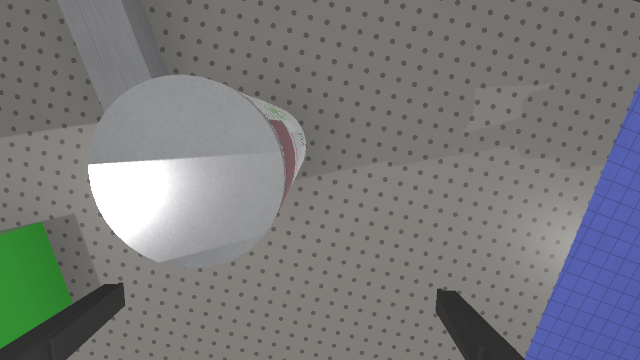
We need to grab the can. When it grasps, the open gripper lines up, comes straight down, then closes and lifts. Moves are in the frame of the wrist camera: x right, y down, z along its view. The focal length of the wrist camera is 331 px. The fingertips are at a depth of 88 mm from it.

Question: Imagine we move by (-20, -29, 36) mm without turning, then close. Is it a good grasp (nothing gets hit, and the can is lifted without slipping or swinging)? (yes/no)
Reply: yes

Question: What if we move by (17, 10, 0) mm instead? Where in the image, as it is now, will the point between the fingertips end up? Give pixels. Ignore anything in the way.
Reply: (345, 335)

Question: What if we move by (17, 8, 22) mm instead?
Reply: (339, 296)

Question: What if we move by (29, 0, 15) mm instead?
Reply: (378, 279)

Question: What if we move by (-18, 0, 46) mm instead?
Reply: (249, 256)

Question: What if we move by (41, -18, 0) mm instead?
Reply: (434, 227)

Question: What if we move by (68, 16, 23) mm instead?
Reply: (489, 320)

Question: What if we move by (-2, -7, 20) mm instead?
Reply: (280, 254)

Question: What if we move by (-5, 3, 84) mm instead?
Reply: (290, 244)
